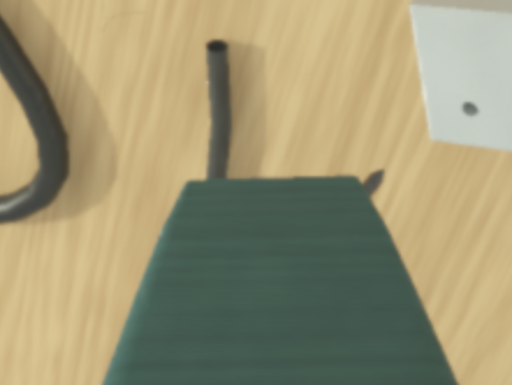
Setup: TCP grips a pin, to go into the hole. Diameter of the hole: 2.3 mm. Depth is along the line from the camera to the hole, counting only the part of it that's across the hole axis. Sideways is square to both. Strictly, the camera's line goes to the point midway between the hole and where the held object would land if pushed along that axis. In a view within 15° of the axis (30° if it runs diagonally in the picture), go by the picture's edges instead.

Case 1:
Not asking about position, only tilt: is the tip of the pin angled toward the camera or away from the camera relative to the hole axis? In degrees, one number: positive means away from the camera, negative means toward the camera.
+16

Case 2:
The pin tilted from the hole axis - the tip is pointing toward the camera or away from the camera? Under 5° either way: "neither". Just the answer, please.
away

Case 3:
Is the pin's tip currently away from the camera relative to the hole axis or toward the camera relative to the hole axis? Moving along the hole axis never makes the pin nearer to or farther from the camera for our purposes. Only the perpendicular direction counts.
toward

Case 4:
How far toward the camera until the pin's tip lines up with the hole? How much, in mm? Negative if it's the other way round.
-2.6

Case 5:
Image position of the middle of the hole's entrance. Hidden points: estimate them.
(469, 109)

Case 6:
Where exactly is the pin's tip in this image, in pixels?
(383, 169)

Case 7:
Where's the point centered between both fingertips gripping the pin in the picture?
(273, 229)

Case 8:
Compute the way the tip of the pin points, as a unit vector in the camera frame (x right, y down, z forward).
[0.40, -0.31, 0.86]

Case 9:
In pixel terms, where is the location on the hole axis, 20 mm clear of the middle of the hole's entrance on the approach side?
(411, 202)

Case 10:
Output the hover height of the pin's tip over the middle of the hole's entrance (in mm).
20.5 mm

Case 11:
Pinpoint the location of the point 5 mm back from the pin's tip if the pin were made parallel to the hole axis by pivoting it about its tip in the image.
(366, 194)

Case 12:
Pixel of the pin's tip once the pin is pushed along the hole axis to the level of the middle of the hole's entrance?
(446, 76)
